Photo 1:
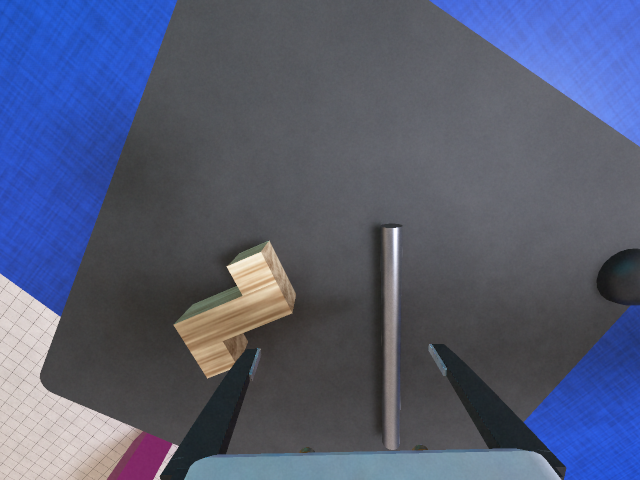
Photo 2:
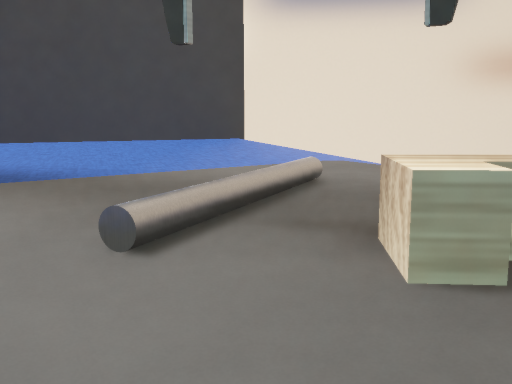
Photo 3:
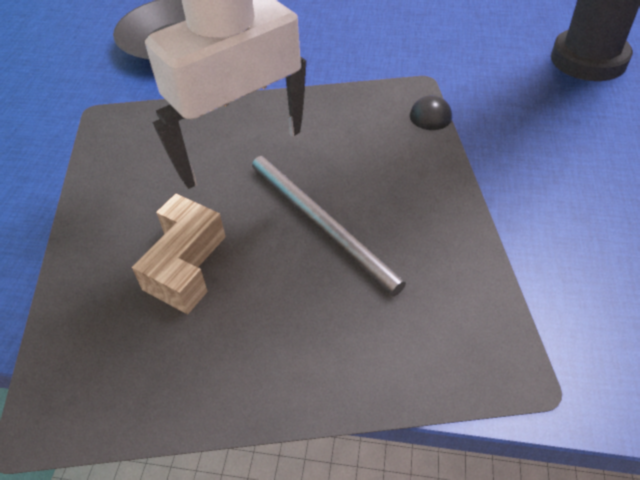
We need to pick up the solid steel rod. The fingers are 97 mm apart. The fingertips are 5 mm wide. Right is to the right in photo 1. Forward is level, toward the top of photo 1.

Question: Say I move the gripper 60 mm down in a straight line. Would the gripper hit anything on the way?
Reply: Yes.
